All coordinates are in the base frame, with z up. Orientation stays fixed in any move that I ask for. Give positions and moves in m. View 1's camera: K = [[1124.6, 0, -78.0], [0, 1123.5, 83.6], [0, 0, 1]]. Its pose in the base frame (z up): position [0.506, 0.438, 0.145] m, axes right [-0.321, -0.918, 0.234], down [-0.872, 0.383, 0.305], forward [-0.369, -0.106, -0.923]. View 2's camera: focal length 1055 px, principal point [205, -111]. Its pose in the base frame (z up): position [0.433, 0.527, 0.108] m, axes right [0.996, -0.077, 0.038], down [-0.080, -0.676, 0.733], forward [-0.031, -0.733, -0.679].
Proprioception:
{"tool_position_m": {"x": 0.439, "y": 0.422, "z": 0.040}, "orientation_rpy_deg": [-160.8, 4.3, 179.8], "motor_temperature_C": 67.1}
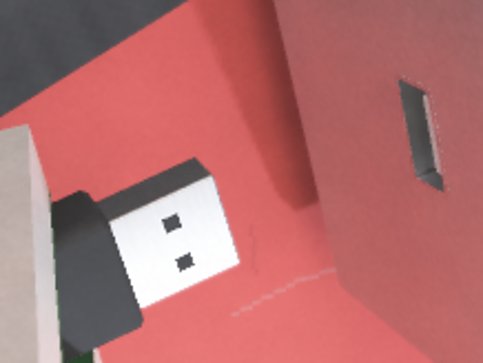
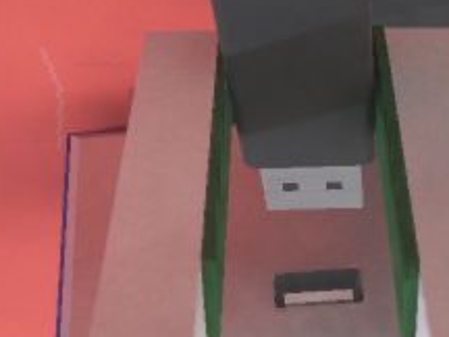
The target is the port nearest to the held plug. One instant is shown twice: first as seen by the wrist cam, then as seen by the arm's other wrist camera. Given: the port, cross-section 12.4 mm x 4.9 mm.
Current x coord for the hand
0.439 m
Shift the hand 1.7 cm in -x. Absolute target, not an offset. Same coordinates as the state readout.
{"x": 0.422, "y": 0.422, "z": 0.040}
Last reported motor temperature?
67.1 C
